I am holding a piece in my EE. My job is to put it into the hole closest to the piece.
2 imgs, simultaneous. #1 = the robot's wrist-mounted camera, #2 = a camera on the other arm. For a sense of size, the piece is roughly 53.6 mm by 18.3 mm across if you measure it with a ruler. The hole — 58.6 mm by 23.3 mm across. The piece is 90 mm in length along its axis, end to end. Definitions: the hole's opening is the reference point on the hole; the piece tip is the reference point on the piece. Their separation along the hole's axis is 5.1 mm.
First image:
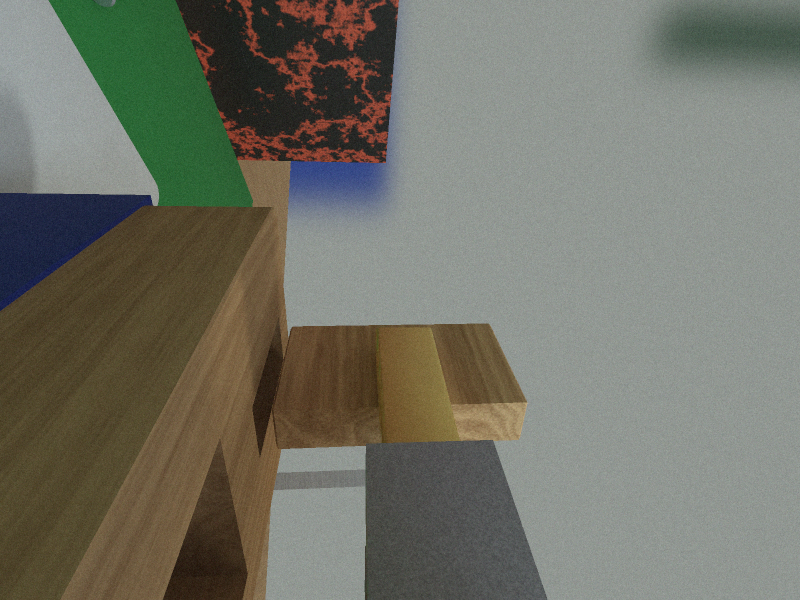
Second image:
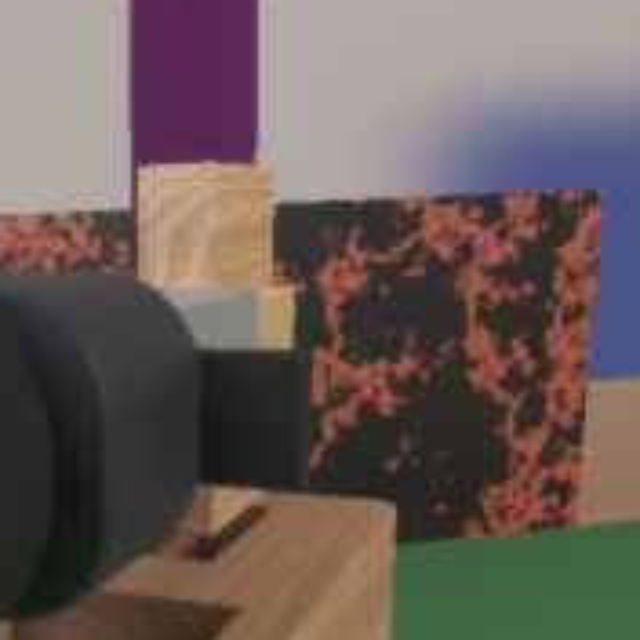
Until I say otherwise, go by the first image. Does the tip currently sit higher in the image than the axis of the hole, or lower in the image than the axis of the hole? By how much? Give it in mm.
Lower, 0.8 mm
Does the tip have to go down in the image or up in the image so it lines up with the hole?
Up
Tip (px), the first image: (284, 381)
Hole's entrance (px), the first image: (270, 379)
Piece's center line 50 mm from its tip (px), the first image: (408, 378)
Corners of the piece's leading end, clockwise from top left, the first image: (290, 328), (293, 359), (276, 446), (271, 410)
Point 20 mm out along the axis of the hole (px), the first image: (321, 378)
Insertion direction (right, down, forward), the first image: [-1.00, 0.01, -0.09]
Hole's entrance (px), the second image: (203, 528)
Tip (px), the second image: (210, 510)
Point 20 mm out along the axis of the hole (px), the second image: (203, 457)
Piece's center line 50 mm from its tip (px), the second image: (210, 325)
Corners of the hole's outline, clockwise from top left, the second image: (122, 553), (196, 501), (274, 507), (210, 562)
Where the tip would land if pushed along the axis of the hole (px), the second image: (210, 528)
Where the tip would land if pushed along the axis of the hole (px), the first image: (271, 381)
